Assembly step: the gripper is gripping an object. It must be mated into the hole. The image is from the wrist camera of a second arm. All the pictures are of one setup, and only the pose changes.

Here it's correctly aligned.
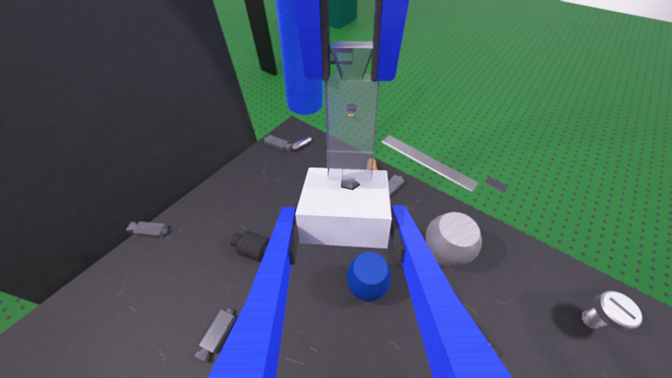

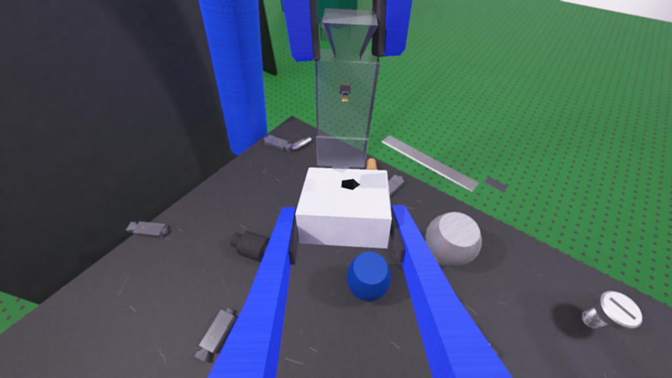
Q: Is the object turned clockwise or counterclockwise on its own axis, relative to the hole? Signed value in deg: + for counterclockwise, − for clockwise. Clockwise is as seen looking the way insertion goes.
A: 3

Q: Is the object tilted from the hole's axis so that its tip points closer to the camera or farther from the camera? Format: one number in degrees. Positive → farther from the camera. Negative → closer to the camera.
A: 12

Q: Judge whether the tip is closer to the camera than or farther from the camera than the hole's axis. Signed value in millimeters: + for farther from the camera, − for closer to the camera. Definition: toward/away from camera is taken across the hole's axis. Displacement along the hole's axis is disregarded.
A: -2.6

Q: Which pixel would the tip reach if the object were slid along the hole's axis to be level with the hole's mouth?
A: (340, 187)

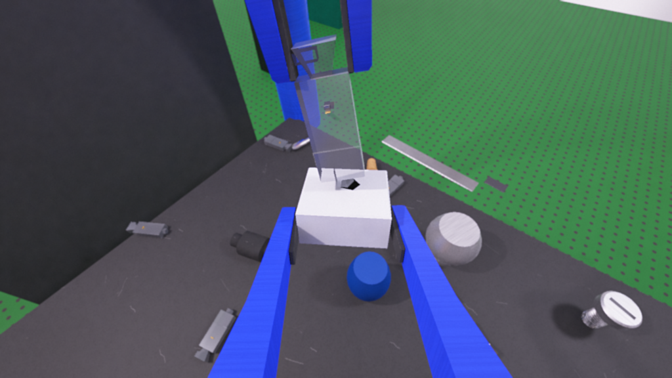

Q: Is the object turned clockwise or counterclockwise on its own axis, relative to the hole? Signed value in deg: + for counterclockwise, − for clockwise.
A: 3

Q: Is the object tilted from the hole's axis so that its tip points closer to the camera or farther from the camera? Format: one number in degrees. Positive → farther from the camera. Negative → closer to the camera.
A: -1

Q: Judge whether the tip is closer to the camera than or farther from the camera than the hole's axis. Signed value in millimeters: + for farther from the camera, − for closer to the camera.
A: -2.1

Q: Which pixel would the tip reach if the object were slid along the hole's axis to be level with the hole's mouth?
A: (344, 186)

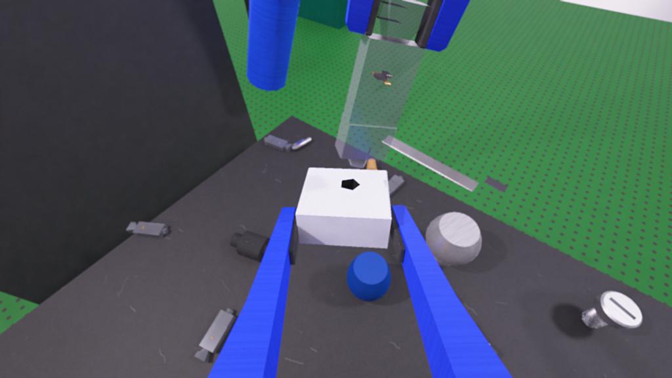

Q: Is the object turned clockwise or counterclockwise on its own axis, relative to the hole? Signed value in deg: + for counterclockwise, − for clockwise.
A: 18

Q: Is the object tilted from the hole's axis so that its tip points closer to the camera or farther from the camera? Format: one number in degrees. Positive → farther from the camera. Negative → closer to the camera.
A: 1

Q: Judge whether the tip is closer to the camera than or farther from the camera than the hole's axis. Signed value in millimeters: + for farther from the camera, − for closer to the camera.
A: -4.2

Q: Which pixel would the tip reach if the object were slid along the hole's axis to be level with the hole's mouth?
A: (355, 189)

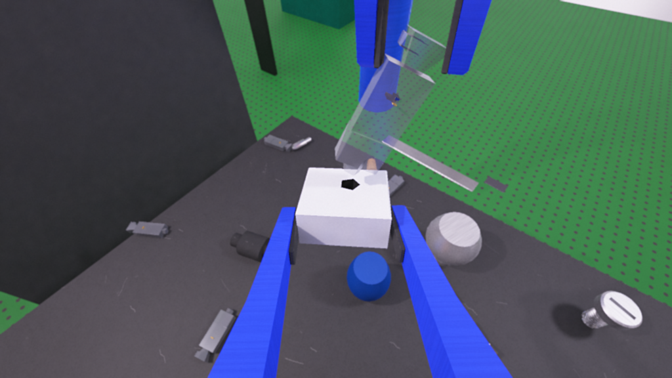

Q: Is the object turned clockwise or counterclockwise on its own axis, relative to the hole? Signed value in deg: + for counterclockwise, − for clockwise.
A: 7

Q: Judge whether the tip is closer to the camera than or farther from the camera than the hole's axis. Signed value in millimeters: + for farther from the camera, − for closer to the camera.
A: 0.4

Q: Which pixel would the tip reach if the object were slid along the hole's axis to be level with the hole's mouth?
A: (349, 183)
